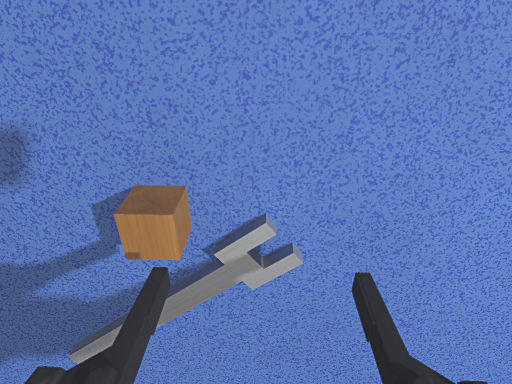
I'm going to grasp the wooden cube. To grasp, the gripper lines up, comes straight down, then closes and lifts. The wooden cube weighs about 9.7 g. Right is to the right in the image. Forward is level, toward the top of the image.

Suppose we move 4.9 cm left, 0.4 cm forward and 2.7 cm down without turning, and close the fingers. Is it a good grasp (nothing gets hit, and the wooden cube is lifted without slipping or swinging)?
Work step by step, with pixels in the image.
Open fingertips: (80, 225) and (233, 228)
Their height above the table: 1.7 cm
Way in: clear.
The fingers overlap it by 0.8 cm from their tips.
Width at the pads: 2.4 cm
Once gripped, the pads press on it head-on.
Weight: about 9.7 g
Center of mass: (157, 221), 0.0 cm horizontally from the middle of where it's gripped
The pads can hold that.
Answer: Yes.

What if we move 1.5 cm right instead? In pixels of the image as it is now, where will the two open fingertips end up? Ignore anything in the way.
(206, 277) and (391, 282)

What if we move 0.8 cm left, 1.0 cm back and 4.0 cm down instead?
(178, 233) and (316, 236)

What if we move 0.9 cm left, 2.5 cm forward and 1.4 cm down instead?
(147, 202) and (332, 207)
